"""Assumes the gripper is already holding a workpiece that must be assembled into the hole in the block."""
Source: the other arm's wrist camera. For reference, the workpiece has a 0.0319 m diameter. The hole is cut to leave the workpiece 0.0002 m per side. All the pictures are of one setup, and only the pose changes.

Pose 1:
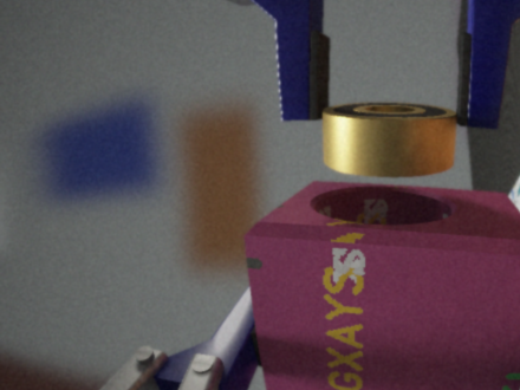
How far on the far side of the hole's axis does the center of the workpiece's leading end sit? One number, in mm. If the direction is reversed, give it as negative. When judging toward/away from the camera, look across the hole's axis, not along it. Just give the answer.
7

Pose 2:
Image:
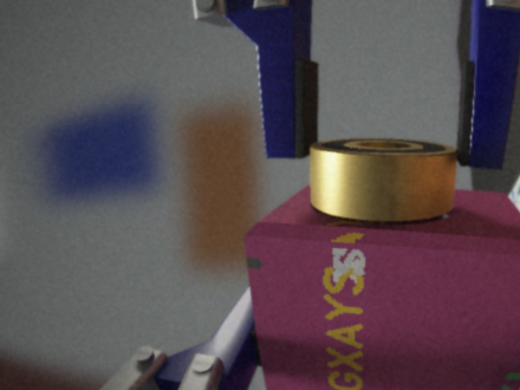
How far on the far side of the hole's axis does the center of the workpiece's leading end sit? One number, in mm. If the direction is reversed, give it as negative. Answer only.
-4

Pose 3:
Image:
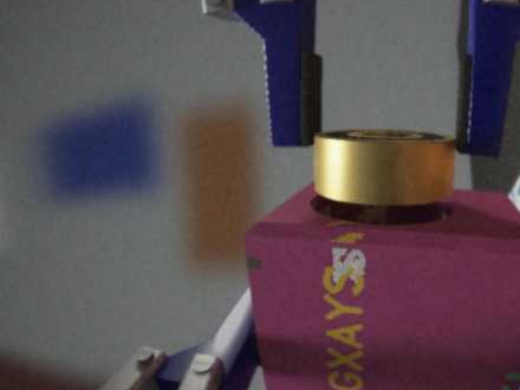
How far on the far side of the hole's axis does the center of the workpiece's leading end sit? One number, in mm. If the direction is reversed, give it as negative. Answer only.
0

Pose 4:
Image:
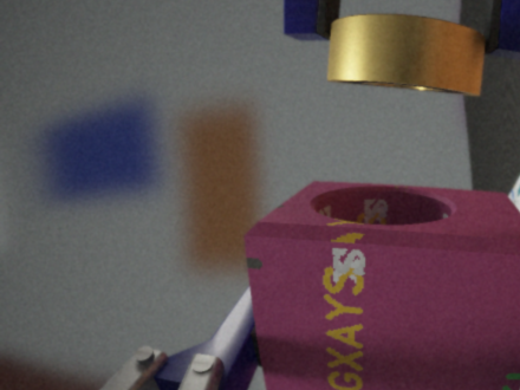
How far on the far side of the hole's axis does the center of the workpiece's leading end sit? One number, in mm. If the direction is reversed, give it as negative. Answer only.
-5

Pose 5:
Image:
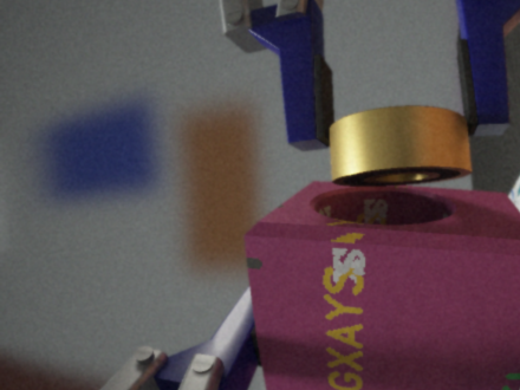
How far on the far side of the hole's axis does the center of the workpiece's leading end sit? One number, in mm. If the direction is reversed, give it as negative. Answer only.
0

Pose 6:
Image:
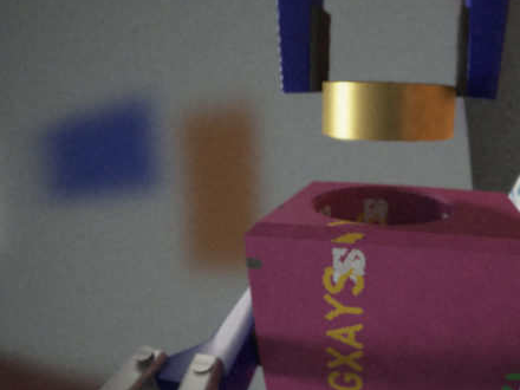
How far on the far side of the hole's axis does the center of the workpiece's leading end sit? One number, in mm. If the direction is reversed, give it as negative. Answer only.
8
